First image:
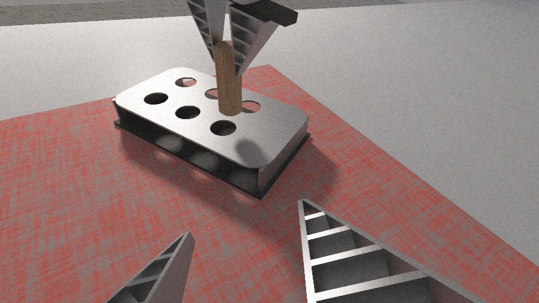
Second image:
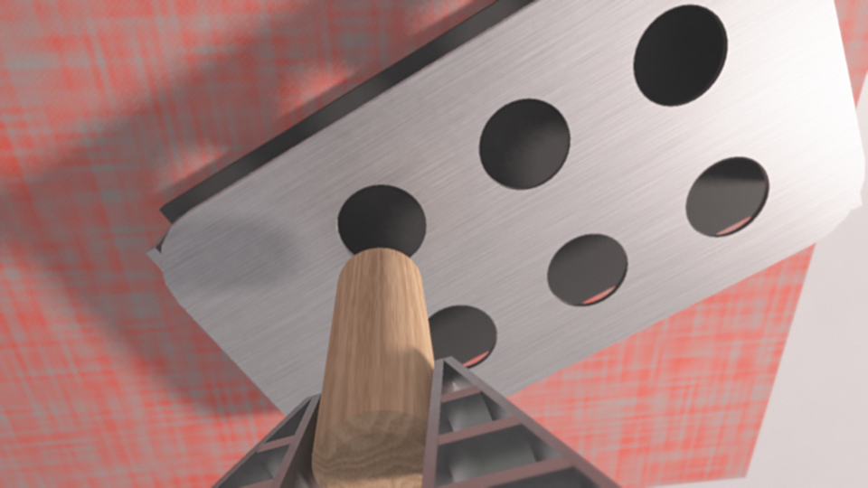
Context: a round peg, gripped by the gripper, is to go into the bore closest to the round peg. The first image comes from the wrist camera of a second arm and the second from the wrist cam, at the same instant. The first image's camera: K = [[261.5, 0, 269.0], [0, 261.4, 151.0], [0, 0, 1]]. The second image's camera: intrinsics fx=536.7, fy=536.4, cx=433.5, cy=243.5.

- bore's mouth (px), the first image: x=223, y=127
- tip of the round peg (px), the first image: x=230, y=111
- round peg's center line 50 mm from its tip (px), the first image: x=227, y=52
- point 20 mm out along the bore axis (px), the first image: x=221, y=108
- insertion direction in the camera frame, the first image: [-0.06, 0.73, 0.68]
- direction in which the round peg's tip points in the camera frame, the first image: [-0.06, 0.73, 0.68]
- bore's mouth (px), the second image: x=381, y=227
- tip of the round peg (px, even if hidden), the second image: x=380, y=281
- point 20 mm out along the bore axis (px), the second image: x=382, y=262
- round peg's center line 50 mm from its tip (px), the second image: x=380, y=442
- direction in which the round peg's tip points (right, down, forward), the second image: [-0.09, -0.42, 0.90]
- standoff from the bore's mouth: 15.7 mm
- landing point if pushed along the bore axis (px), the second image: x=380, y=252
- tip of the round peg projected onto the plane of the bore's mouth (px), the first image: x=231, y=125

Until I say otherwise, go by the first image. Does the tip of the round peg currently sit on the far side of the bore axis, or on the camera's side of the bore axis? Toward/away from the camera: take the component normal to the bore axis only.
far side

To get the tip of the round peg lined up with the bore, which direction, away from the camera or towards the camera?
towards

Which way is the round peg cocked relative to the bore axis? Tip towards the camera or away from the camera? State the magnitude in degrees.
0 degrees
